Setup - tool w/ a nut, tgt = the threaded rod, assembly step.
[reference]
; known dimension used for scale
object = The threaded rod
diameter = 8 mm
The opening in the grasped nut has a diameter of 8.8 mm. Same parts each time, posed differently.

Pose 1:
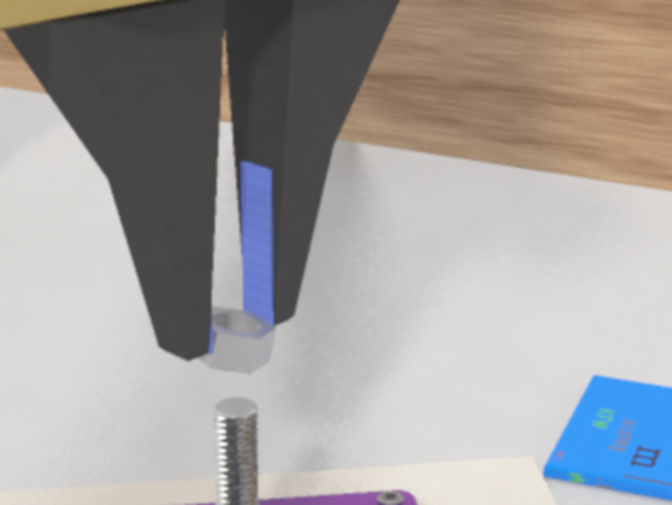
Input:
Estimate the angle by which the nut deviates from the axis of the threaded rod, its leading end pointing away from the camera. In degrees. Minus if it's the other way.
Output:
-2

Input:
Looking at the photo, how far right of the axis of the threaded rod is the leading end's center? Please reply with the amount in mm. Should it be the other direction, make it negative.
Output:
-1.1

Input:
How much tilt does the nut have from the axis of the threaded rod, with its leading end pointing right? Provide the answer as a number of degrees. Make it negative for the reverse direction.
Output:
-12
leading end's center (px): (228, 357)
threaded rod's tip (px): (235, 406)

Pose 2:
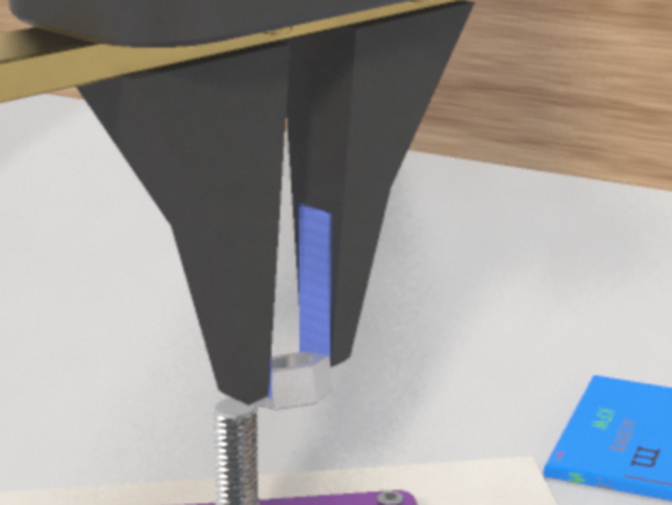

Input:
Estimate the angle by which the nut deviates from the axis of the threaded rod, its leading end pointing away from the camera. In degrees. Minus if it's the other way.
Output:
-12

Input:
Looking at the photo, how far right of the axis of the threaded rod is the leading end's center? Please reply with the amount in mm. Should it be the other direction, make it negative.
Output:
10.2

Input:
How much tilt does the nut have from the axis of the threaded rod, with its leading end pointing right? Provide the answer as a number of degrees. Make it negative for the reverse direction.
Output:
7
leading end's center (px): (292, 398)
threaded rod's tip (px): (235, 406)

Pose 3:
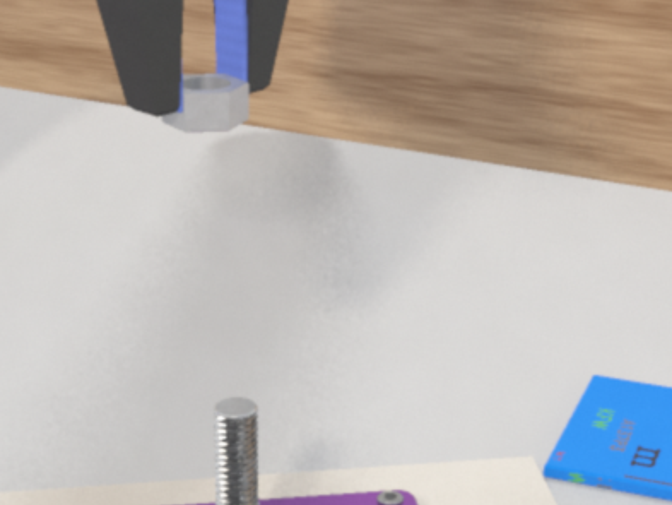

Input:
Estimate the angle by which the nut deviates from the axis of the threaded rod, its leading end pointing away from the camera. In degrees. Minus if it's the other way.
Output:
0

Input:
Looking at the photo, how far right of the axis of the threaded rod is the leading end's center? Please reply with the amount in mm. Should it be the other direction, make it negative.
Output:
-4.4

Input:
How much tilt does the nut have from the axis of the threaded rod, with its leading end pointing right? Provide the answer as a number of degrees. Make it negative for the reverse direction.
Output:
0
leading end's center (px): (205, 121)
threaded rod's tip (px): (235, 406)

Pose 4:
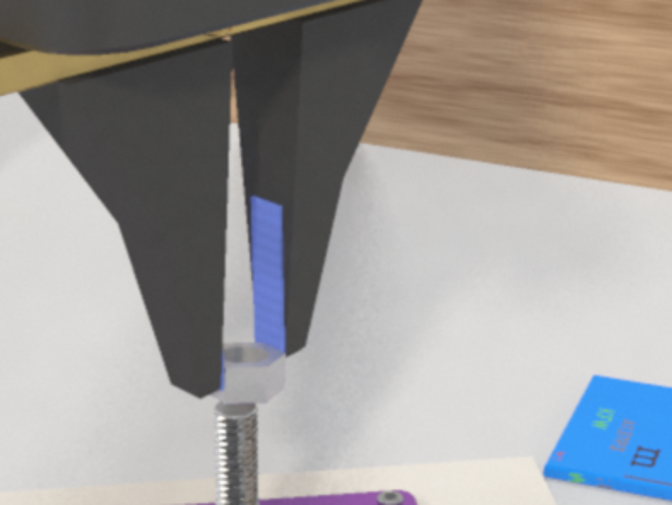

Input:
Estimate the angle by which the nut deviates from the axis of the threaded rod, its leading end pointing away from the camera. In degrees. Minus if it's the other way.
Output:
-5

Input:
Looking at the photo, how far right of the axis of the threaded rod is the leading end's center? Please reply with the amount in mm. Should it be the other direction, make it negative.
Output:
1.5

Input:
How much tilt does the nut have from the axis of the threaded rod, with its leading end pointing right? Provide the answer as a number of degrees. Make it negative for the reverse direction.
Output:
-2
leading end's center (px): (243, 390)
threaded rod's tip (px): (235, 406)

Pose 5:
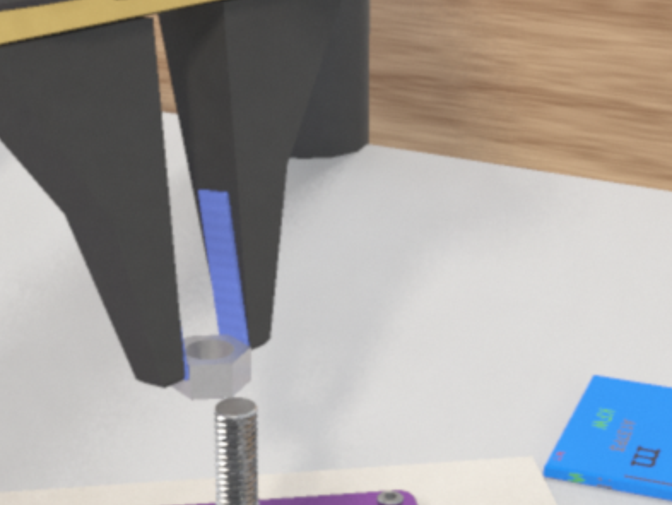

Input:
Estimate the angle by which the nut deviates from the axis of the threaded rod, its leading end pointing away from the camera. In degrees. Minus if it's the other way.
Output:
-1

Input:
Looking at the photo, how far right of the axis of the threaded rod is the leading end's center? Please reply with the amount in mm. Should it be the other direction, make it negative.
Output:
-4.5

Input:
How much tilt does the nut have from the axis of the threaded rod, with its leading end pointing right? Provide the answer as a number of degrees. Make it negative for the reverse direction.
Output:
0
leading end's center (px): (210, 384)
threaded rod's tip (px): (235, 406)
